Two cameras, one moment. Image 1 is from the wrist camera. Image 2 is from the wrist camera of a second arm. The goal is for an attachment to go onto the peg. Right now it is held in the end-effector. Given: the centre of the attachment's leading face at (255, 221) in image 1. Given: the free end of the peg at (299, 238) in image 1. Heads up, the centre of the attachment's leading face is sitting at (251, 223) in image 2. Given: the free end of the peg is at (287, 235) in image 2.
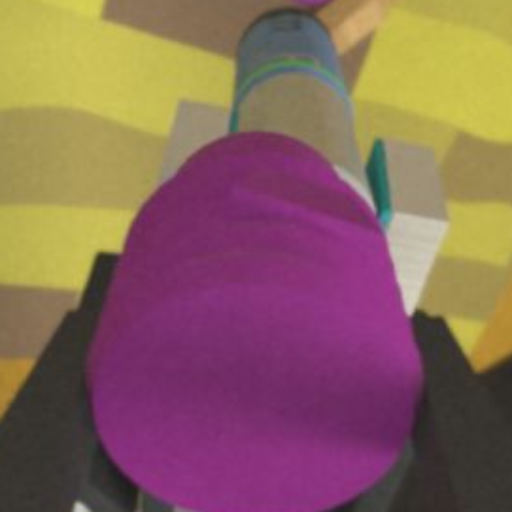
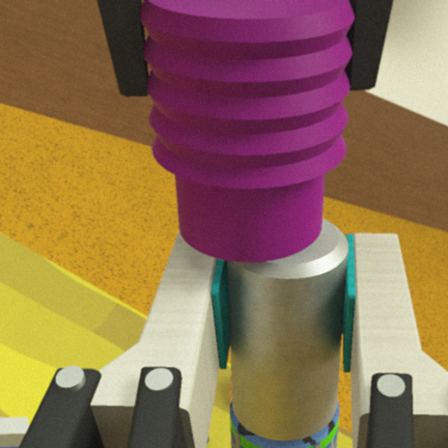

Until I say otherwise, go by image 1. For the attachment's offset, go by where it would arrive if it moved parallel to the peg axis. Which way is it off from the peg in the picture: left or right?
Left
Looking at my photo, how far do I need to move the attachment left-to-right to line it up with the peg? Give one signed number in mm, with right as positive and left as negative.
+7.0 mm
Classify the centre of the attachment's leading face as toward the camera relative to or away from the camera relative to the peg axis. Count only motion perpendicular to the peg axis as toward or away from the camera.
toward
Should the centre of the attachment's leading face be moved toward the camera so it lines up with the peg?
no
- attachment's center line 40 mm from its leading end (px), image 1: (252, 381)
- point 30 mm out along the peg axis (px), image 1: (308, 348)
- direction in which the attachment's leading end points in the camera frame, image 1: [0.05, -0.62, 0.78]
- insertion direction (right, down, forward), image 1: [0.05, -0.62, 0.78]
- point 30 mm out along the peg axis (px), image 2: (289, 97)
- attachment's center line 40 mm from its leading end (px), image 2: (248, 31)
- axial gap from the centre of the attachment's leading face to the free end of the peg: 1.2 mm
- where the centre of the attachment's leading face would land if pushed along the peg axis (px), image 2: (251, 228)
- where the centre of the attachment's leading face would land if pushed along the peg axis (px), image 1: (255, 218)
